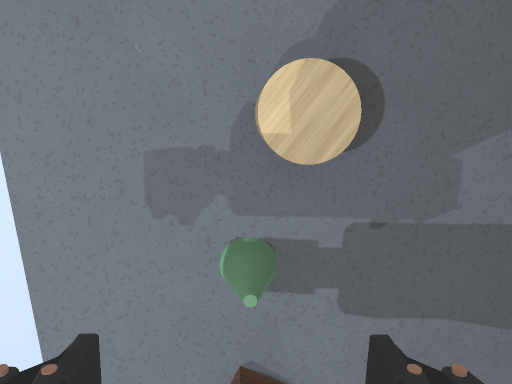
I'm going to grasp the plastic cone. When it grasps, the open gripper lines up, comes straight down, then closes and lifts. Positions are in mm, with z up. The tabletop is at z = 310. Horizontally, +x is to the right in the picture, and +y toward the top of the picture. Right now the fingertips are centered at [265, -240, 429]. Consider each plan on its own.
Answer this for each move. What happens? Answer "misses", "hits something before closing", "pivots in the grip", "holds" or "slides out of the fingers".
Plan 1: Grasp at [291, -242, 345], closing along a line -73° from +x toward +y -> slides out of the fingers
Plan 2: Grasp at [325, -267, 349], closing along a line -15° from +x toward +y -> hits something before closing
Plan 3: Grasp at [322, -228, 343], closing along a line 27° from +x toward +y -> hits something before closing
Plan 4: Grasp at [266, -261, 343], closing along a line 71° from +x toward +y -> holds
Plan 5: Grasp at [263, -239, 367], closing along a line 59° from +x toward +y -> misses
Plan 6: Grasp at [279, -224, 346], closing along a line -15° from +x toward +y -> misses
